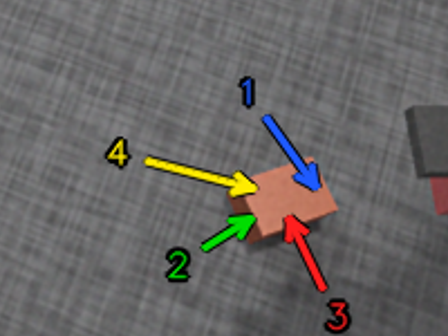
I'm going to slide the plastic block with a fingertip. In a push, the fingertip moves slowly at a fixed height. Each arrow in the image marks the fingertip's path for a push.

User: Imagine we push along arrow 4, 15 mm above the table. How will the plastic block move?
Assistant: It slides along with almost no turn.
